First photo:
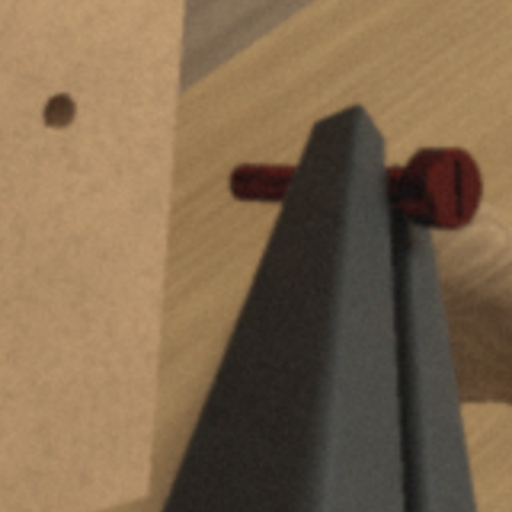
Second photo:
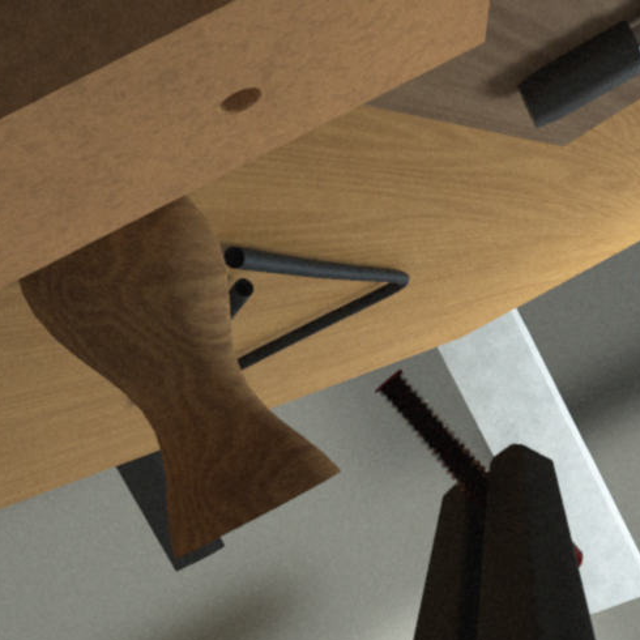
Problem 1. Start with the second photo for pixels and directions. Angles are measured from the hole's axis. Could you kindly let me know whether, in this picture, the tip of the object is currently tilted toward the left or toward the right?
The tip is tilted toward the left.
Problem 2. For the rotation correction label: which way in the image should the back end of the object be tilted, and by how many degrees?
Left, 13°
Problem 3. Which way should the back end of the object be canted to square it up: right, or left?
It should be canted left.
